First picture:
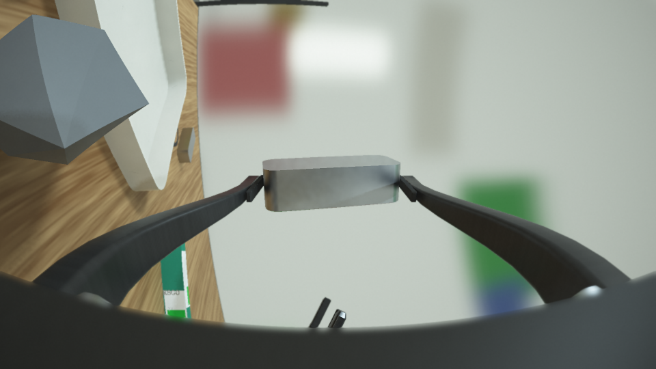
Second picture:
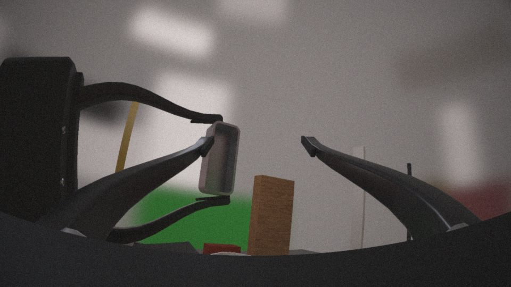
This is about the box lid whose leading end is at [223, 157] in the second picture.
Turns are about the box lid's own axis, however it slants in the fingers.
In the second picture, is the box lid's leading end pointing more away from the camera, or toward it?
Toward

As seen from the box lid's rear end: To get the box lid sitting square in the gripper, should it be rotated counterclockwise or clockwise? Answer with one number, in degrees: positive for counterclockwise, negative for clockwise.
-13
